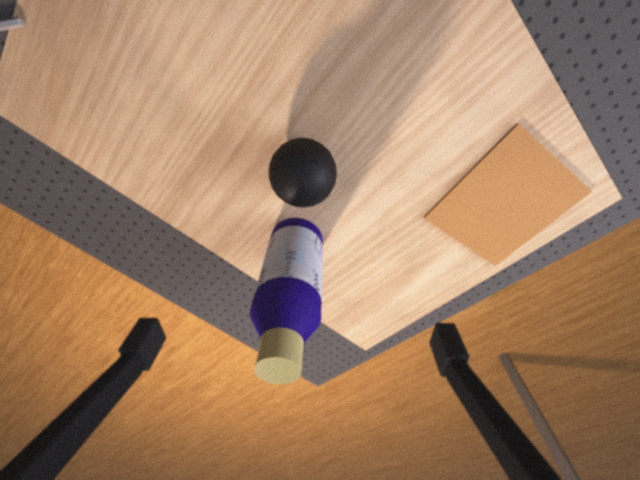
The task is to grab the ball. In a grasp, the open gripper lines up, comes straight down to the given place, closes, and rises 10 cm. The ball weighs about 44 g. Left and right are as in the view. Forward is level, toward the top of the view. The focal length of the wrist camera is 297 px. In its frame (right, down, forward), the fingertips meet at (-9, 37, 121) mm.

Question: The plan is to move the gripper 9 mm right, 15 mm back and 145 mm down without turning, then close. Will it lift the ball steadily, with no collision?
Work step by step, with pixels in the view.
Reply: Open fingertips: (257, 201) and (386, 202)
Their height above the table: 19 mm
Way in: clear.
The fingers overlap it by 20 mm from their tips.
They only catch its edge, so the first finger pushes it aside.
Answer: No.

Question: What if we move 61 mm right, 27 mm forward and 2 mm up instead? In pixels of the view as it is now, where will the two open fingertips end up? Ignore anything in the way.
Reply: (312, 282) and (628, 287)

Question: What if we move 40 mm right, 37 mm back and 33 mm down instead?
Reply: (278, 324) and (470, 328)

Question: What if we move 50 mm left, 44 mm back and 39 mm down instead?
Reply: (132, 323) and (313, 326)

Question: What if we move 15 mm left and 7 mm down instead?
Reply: (135, 315) and (391, 319)
